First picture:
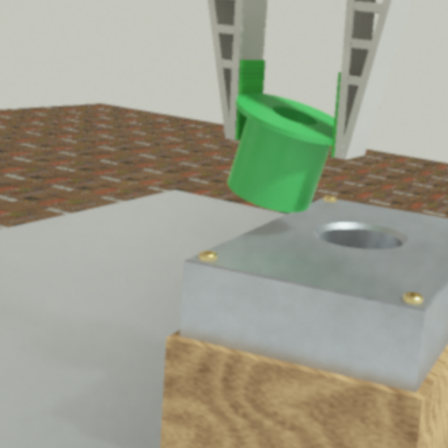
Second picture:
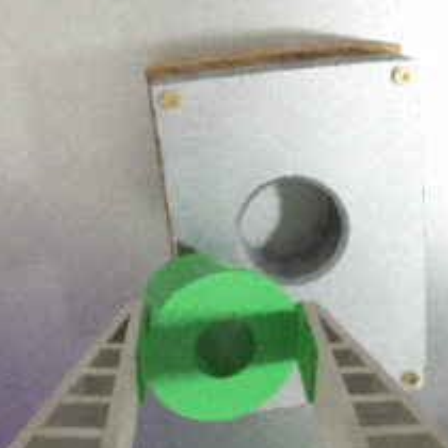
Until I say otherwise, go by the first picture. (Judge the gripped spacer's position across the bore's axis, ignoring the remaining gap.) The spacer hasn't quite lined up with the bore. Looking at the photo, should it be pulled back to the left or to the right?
It should be pulled back to the right.
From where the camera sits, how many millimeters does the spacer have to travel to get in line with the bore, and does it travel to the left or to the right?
37 mm, to the right
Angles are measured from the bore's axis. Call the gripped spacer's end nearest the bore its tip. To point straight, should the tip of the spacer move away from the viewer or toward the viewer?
toward
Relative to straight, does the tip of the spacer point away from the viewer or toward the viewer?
away
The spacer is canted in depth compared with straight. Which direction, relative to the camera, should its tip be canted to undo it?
Toward the camera
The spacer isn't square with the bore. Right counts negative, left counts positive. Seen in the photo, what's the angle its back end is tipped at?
-13°
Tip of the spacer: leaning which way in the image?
Left
